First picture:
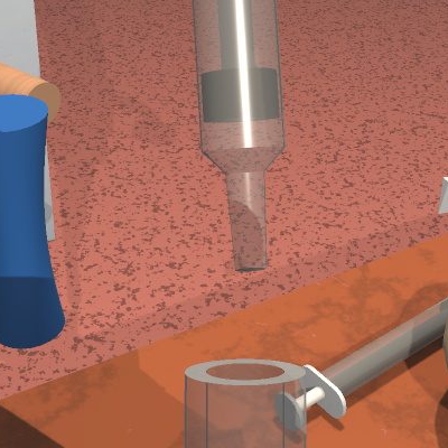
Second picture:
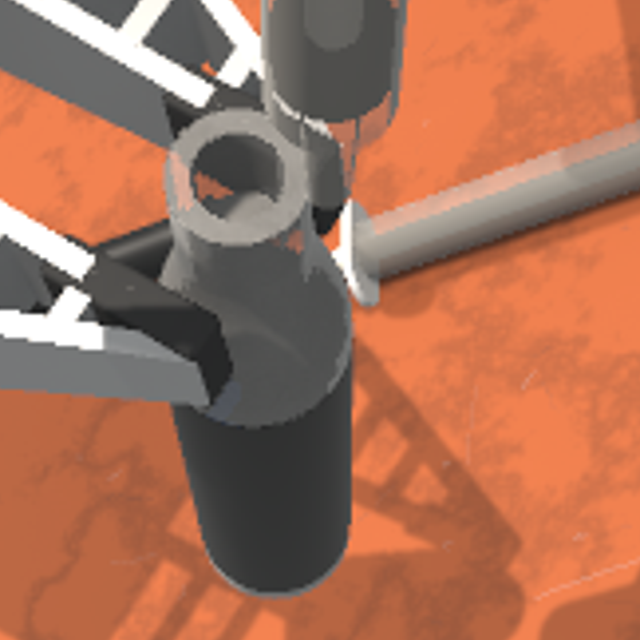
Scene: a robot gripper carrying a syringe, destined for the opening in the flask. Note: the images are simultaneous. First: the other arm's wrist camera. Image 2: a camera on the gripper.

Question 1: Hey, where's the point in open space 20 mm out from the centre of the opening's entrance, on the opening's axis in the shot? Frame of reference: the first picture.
(245, 194)

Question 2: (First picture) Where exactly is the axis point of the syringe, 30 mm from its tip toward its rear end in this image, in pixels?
(236, 36)

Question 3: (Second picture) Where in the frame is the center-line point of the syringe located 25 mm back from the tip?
(333, 25)

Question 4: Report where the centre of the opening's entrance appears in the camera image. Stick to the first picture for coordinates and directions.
(245, 371)

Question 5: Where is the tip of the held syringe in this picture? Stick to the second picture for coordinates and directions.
(328, 188)

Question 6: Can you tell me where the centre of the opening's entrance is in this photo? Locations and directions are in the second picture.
(237, 176)

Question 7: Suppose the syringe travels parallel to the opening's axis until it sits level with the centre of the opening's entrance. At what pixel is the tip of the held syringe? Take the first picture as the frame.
(251, 353)

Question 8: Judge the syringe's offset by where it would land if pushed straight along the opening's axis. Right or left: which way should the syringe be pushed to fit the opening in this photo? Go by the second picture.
It should be pushed to the left.

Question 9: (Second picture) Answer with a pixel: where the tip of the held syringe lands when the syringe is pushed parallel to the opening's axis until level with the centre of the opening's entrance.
(329, 237)

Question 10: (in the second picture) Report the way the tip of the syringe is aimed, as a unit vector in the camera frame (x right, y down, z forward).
[0.00, 0.35, 0.94]

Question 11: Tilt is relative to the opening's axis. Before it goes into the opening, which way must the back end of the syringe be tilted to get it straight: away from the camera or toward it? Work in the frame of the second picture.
The back end must be tilted 3.4° toward the camera.

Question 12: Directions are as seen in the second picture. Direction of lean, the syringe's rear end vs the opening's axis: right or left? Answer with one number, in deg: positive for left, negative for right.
-1.4

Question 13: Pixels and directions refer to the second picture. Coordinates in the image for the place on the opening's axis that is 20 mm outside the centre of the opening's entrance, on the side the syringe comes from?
(225, 70)

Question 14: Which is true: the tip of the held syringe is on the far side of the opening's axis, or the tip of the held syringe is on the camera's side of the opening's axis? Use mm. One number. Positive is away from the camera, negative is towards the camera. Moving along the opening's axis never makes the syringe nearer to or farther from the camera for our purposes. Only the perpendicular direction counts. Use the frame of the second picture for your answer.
-6.7

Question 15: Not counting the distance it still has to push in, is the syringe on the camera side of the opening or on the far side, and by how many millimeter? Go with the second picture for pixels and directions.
On the camera side, 6.7 mm.

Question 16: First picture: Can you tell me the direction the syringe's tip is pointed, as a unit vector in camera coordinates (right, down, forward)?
[0.06, 1.00, -0.06]

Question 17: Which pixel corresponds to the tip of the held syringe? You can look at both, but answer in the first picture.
(251, 269)
